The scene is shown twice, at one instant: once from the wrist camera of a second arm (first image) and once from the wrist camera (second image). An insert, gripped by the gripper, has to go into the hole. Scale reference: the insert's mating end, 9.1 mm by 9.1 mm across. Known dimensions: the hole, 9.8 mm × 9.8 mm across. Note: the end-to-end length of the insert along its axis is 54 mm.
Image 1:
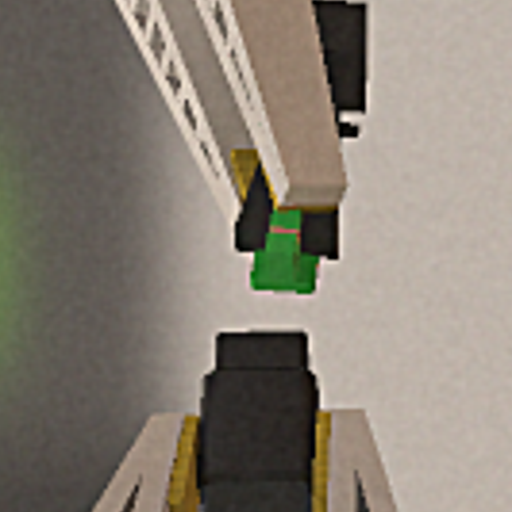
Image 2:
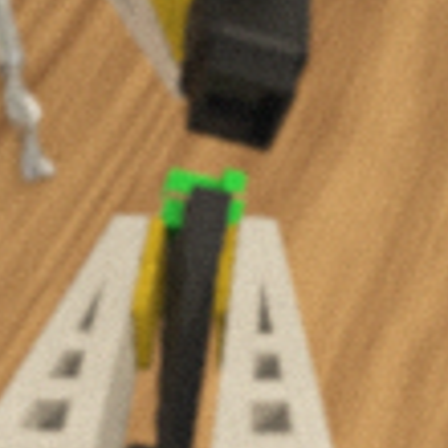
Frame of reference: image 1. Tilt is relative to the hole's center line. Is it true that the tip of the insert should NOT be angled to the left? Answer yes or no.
yes
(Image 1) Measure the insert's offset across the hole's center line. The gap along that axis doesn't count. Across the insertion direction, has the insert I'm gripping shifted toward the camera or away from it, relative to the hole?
It has shifted toward the camera.
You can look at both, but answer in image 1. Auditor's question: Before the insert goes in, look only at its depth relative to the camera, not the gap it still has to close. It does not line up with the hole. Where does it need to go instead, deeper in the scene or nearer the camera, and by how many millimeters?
Deeper in the scene, 3.9 mm
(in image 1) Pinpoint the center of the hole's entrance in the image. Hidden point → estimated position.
[264, 357]
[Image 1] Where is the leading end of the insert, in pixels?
[280, 272]
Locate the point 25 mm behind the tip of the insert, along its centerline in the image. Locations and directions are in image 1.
[303, 148]
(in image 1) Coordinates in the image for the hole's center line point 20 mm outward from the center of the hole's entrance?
[268, 247]
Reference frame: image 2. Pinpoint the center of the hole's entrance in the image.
[240, 112]
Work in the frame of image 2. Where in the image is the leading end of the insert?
[201, 183]
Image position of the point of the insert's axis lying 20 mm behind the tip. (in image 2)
[187, 320]
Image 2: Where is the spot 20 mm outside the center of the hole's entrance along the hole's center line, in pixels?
[231, 227]
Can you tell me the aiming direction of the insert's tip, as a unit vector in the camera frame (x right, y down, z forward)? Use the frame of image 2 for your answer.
[0.02, -0.83, 0.56]
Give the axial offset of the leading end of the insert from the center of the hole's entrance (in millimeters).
12.1
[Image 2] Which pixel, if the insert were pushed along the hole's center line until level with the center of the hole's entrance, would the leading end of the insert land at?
[207, 116]
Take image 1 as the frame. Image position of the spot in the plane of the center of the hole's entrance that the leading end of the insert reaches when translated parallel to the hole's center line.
[278, 341]
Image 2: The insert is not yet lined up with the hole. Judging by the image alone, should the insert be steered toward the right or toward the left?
Toward the right
